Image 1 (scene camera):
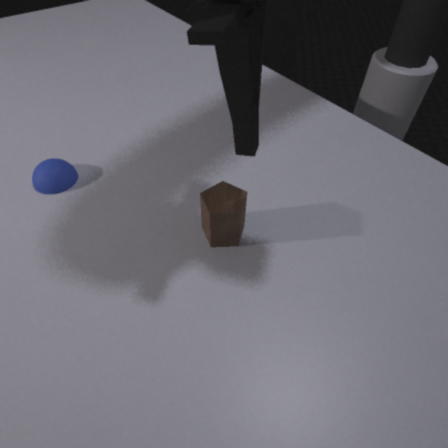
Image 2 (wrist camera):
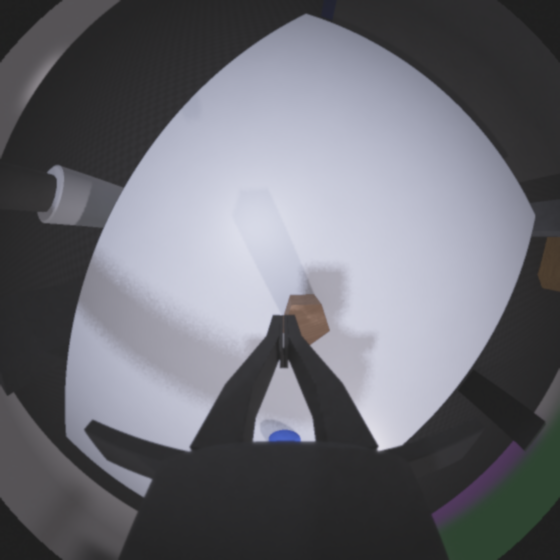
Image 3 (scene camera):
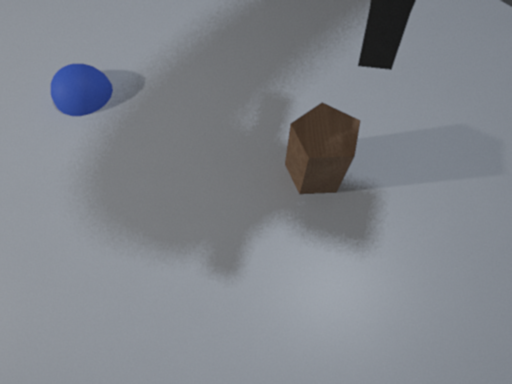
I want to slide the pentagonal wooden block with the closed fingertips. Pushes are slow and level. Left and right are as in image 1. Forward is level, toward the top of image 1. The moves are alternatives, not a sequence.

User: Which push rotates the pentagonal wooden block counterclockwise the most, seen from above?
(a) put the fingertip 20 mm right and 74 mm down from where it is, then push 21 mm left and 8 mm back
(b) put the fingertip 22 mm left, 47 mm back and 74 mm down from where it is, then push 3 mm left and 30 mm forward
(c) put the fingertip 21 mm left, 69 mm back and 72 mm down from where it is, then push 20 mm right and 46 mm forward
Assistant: (c)
